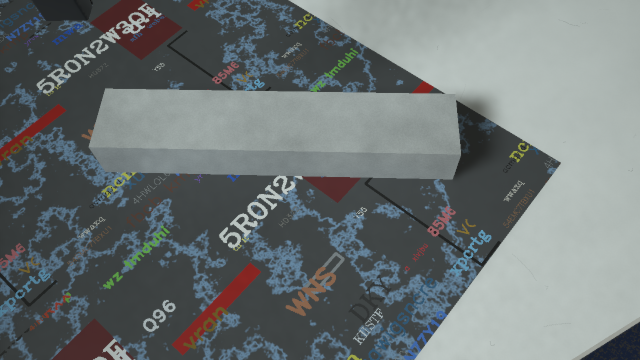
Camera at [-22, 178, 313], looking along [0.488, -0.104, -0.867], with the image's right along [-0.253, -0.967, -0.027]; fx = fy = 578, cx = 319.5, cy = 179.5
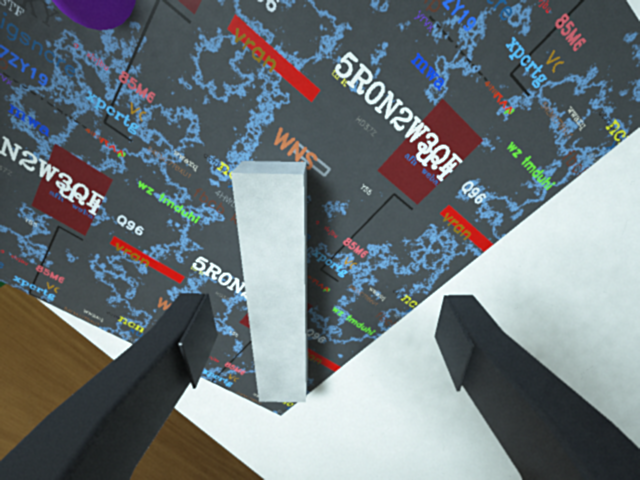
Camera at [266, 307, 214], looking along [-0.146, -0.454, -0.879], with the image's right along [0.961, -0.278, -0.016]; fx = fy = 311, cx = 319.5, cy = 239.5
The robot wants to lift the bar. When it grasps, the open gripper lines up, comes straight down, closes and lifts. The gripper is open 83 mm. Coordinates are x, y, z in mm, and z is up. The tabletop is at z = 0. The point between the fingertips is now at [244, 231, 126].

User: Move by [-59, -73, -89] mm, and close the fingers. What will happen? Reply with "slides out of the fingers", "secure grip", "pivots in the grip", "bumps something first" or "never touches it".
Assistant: never touches it

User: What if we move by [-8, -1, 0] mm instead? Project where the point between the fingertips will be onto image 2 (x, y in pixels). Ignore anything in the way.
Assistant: [304, 321]
